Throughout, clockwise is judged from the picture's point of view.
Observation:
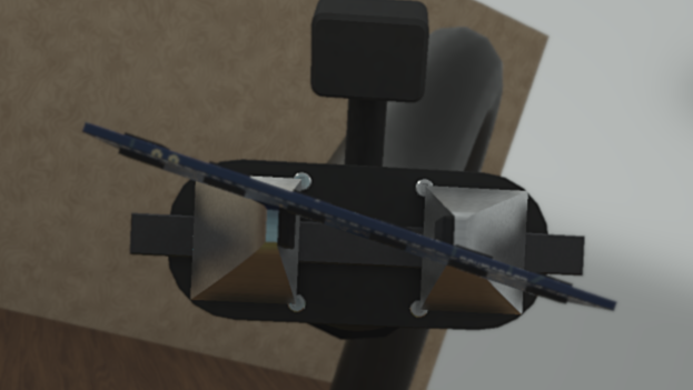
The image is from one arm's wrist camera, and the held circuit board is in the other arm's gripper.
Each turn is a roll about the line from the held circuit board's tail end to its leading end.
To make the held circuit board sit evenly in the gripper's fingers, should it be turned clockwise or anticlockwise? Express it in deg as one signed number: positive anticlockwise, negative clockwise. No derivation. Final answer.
+16
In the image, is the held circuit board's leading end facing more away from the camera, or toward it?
Toward
